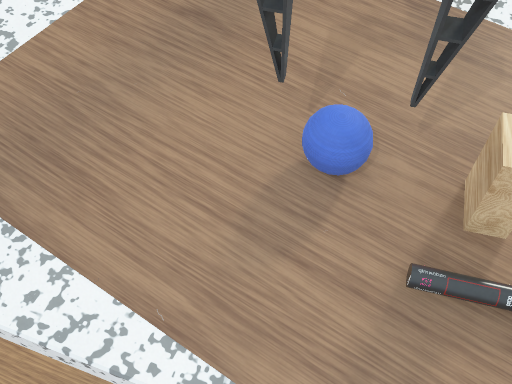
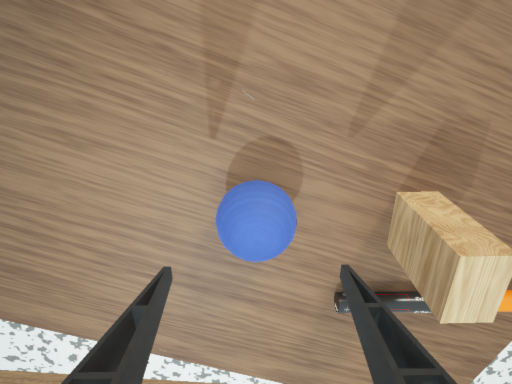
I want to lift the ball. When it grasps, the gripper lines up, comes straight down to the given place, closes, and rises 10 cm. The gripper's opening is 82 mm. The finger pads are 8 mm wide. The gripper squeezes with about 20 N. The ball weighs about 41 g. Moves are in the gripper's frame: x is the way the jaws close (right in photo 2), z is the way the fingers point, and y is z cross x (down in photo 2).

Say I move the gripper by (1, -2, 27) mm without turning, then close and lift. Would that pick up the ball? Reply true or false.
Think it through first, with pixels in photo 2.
Open fingertips: (184, 237) and (330, 236)
Their height above the table: 47 mm
Way in: clear.
The fingers overlap it by 3 mm from their tips.
They meet a corner or a slope.
That's too steep for friction to hold.
Answer: false

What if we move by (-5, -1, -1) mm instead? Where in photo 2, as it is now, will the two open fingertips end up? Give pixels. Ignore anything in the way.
(161, 272) and (330, 270)

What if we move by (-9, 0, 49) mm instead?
(175, 221) and (306, 220)

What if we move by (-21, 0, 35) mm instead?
(150, 234) and (289, 232)

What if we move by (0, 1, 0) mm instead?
(172, 273) and (340, 271)

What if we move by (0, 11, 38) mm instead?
(188, 245) and (322, 244)

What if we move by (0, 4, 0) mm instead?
(173, 279) and (339, 277)

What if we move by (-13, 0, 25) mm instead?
(158, 243) and (305, 242)
